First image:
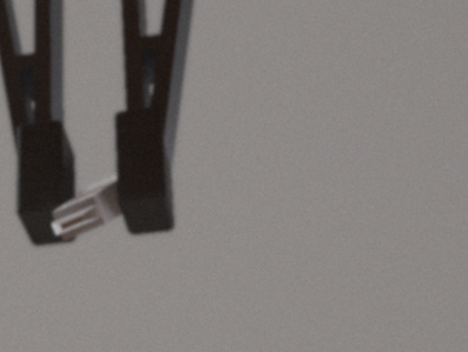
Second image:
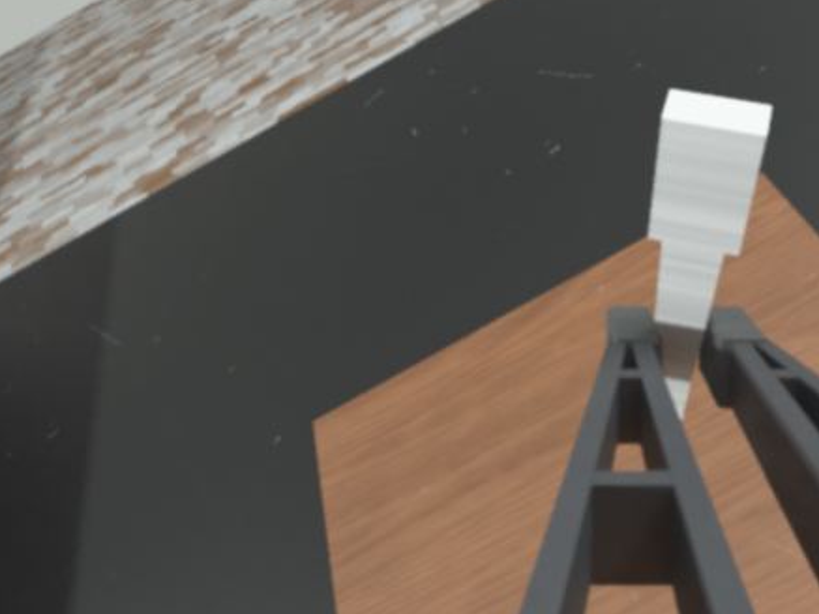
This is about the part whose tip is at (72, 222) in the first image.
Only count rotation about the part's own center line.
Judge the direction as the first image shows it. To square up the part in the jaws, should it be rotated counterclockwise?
no
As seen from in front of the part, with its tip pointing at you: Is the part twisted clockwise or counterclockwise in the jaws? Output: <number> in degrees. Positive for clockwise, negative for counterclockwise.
-16
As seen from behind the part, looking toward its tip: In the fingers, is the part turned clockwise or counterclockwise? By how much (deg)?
clockwise, 16 degrees
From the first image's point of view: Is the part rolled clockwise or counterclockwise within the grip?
counterclockwise
